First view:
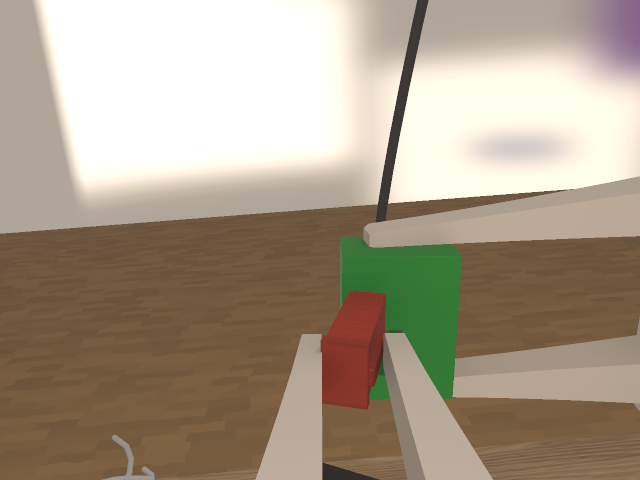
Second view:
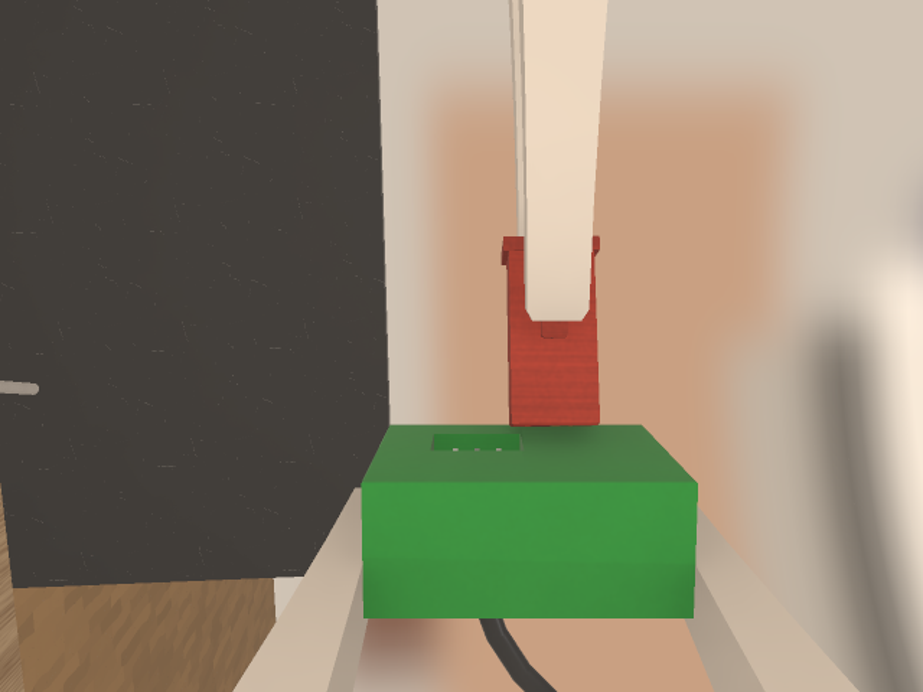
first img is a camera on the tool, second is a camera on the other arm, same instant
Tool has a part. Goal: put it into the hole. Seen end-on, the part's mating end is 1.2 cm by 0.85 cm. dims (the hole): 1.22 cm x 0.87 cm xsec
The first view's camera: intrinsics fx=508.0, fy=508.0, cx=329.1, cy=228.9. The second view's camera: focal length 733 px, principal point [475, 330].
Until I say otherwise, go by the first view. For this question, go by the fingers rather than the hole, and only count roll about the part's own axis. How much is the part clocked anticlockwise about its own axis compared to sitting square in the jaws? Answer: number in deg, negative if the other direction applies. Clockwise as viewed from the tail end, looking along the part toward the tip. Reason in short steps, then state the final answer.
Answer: Across its tip, its midline runs from [350, 313] to [385, 316]
Square in the fingers, that would run from [350, 313] to [385, 316]
So it's rolled about 0°
Answer: 0

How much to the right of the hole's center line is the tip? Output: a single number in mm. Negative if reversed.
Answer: -1.6

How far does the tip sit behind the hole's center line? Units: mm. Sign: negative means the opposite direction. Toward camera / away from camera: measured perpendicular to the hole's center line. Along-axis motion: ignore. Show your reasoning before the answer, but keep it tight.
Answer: The first view: tip at [367, 315], hole at [383, 353]
The second view: tip at [552, 425], hole at [477, 441]
Let g be the gap along the axis, d the offset away from the first view's camera, and s the offset to the right in the first view
s ≈ -1.6 mm
In the first view it looks -9.2 mm out along the axis: 0.5 g + 0.87 d + 0.01 s = -9.2
In the second view it looks 2.2 mm out along the axis: 0.97 g - 0.06 d - 0.25 s = 2.2
Solving: g = 1.2 mm, d = -11.2 mm
Answer: -11.2

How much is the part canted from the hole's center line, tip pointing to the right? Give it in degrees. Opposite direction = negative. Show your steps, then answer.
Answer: Tip at [367, 315]
20 mm back along its center line: [350, 358]
If it were straight, that would be at [376, 358]
The difference has a component of 25.1 px to the left
At about 5.05 px/mm, that's 25.1 / 5.05 = 5.0 mm
Its tail end leans asin(5.0 / 20) = 14° that way, so its tip points to the right
Answer: 14
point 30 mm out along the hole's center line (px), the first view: [402, 433]
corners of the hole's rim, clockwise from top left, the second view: [433, 433], [520, 433], [524, 450], [430, 450]
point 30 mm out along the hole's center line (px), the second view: [477, 218]
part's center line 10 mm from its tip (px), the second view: [551, 355]
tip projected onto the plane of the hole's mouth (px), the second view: [552, 434]
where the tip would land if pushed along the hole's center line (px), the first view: [367, 312]

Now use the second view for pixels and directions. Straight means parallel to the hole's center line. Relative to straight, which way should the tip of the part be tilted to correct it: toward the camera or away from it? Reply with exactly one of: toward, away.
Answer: away

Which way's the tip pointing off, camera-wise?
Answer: Toward the camera.
